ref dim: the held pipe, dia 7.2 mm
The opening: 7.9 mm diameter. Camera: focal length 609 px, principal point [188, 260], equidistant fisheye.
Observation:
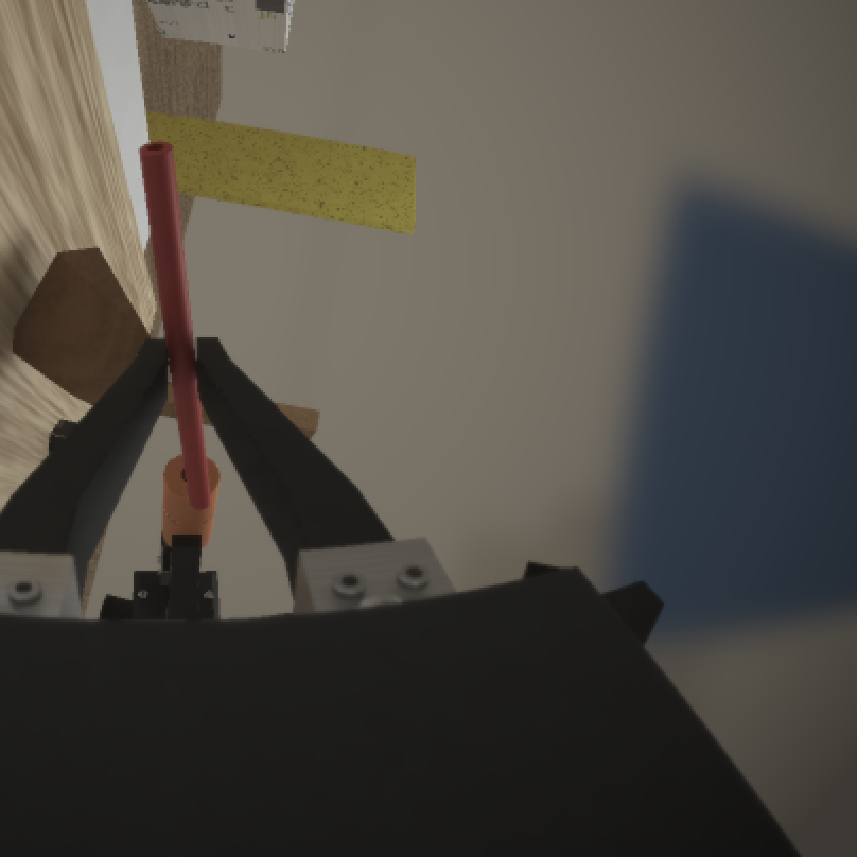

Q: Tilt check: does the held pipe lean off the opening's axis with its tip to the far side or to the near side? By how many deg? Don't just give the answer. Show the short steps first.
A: If it were straight, the held pipe would be seen about 33° from end-on
It's seen about 34° from end-on
Its tail end leans 34 - 33 = 1° to the far side, so its tip points to the near side
So: Near side, 1°

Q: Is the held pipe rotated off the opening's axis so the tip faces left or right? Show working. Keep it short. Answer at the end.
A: Tip at [200, 501]
50 mm back along its center line: [187, 402]
If it were straight, that would be at [211, 405]
The difference has a component of 23.9 px left
At about 3.55 px/mm, that's 23.9 / 3.55 = 6.7 mm
Its tail end leans asin(6.7 / 50) = 8° that way, so its tip points right
So: Right

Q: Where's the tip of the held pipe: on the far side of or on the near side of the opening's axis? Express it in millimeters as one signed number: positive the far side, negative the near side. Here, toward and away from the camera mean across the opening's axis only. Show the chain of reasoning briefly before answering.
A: Tip at [200, 501], opening at [192, 474]
Gap along the axis ≈ 0.6 mm
Pushed straight in, it lands at [200, 502]
Its miss has a component of 27.0 px to the near side
Scale that way ≈ 2.33 px/mm
Offset = 27.0 / 2.33 = 11.6 mm
So: -11.6

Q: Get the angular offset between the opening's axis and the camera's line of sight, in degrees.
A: 35°

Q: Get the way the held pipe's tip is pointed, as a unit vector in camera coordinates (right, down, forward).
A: [0.09, 0.83, 0.54]
